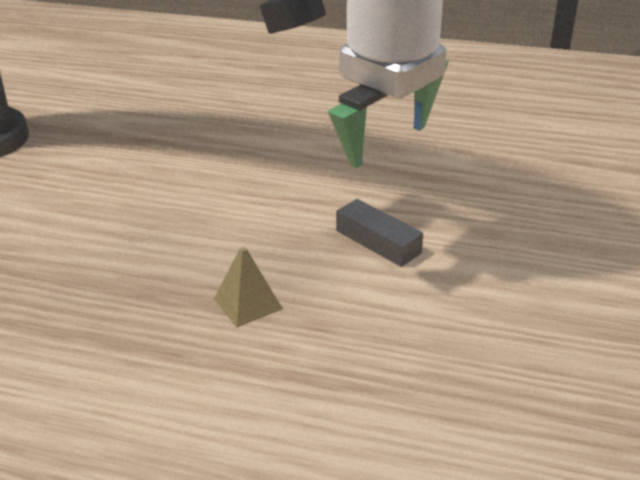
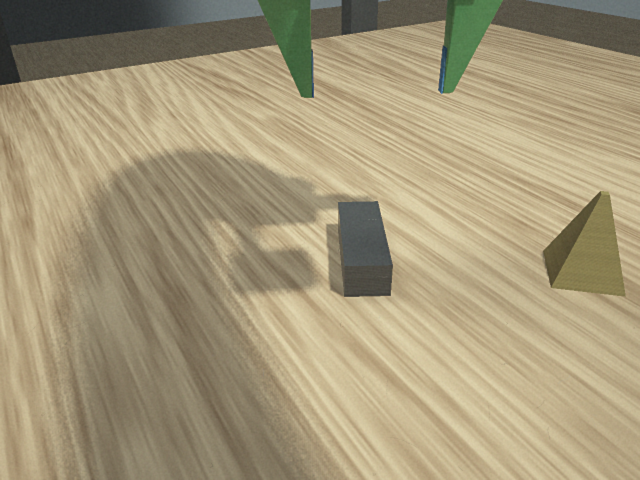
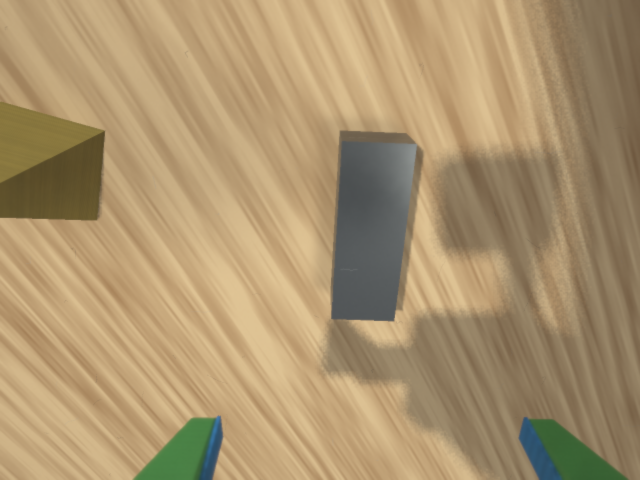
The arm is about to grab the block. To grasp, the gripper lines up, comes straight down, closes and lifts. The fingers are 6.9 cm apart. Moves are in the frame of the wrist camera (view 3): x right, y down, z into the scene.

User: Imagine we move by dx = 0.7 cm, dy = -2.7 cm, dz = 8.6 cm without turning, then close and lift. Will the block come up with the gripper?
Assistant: Yes.
